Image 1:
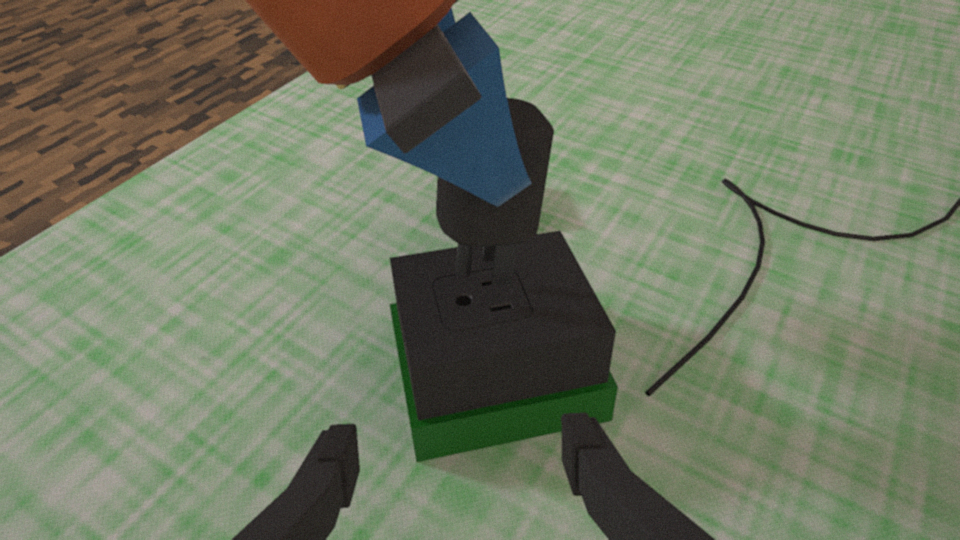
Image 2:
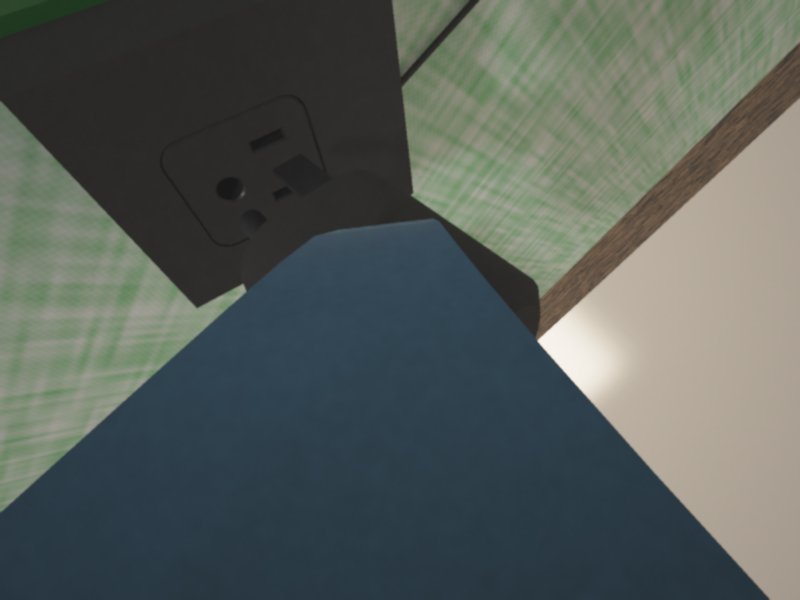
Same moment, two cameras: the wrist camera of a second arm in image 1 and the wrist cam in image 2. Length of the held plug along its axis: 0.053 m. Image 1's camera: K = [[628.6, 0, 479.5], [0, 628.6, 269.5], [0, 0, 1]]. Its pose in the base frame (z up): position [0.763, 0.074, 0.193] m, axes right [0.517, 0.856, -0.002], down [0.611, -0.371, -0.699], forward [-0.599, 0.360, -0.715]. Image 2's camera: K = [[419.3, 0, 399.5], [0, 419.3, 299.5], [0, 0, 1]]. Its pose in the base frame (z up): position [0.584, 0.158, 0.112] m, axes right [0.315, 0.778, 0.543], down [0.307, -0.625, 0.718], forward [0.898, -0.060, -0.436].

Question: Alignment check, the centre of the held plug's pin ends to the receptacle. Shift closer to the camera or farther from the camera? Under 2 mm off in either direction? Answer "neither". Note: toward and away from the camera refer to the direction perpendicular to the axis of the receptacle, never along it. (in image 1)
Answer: neither

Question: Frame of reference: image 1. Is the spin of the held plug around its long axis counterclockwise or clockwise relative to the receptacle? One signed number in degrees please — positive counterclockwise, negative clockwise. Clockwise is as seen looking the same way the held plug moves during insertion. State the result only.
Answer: 0

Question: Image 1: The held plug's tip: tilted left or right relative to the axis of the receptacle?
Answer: left

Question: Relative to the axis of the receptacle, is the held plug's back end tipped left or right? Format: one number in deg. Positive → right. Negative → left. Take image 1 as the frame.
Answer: 6

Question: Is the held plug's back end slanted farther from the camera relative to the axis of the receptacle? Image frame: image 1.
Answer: yes

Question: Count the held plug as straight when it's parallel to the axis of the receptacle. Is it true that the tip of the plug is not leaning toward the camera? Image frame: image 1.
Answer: No
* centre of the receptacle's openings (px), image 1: [481, 296]
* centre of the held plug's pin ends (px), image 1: [480, 272]
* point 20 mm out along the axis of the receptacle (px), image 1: [479, 248]
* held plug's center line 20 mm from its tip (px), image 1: [486, 219]
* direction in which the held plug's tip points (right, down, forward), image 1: [-0.08, 0.81, 0.58]
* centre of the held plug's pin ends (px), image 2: [276, 204]
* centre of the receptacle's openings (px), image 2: [257, 177]
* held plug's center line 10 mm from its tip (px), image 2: [302, 228]
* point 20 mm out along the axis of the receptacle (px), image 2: [296, 233]
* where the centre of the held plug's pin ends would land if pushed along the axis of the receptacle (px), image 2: [257, 177]
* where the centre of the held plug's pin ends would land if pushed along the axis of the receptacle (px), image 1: [481, 296]
